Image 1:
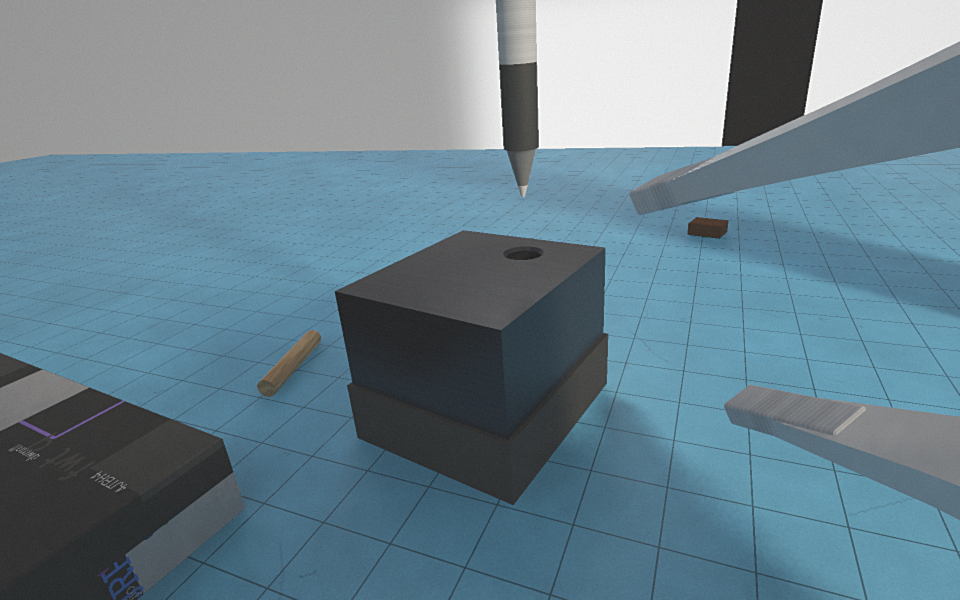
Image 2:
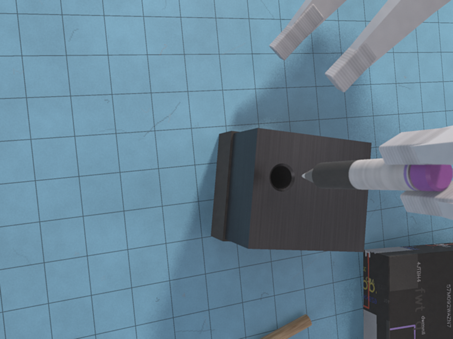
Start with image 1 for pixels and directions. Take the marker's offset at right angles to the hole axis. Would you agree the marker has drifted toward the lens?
Yes

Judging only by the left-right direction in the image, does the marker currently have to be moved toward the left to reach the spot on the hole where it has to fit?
Yes

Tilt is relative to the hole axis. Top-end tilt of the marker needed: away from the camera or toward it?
The top end needs tilting 3° away from the camera.

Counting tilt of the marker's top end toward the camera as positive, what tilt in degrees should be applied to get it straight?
-3°
